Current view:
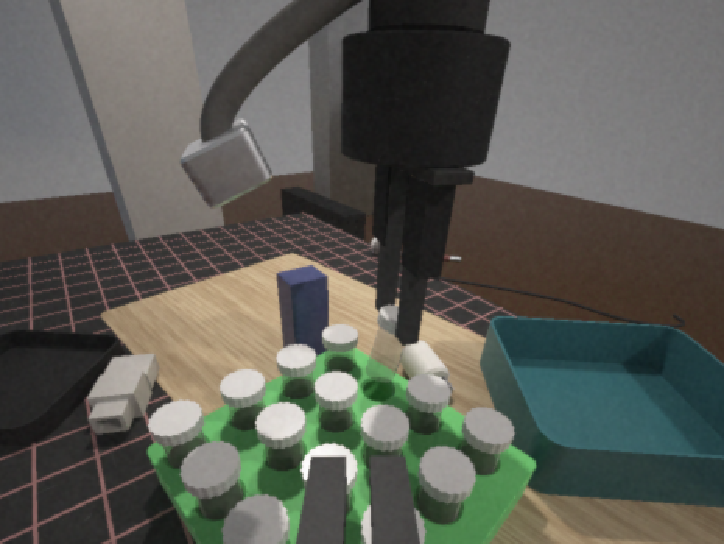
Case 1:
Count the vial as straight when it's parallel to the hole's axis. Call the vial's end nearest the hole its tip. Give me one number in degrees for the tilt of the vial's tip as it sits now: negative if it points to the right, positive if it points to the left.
+11°
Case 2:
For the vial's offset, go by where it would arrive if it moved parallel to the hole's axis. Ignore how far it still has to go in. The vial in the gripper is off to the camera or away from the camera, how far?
Away from the camera, 7 mm.
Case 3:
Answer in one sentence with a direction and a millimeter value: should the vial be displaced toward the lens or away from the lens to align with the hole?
It should be displaced 7 mm toward the lens.
